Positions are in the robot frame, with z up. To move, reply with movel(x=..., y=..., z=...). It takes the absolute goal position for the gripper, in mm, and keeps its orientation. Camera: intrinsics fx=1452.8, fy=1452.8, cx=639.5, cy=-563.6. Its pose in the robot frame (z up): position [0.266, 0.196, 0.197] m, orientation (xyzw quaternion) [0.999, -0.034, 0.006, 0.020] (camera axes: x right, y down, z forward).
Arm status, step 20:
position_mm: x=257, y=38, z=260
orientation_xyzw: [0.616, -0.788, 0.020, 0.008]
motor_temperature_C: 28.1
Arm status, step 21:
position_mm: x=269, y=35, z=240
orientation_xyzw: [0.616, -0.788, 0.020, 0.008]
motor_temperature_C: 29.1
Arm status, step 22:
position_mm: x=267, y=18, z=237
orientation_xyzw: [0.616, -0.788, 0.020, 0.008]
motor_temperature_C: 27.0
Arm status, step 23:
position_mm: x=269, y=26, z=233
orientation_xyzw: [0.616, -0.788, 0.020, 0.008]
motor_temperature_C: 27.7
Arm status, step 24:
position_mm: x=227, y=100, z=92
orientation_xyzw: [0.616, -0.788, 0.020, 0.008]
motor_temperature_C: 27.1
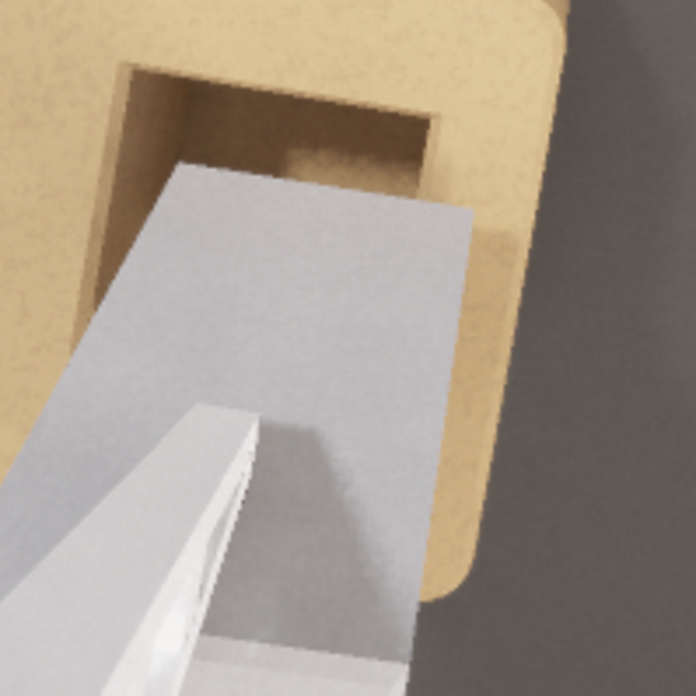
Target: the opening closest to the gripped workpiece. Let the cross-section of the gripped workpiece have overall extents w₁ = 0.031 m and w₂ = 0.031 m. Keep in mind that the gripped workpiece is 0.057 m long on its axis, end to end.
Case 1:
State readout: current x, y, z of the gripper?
x=227, y=100, z=92

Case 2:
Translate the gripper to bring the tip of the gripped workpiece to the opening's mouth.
movel(x=220, y=104, z=83)

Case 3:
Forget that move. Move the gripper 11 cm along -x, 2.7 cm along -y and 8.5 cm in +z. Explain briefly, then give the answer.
Now at x=227, y=100, z=92
Move by x=-110, y=-27, z=85
x: 227 - 110 = 117
y: 100 - 27 = 73
z: 92 + 85 = 177
So: movel(x=117, y=73, z=177)
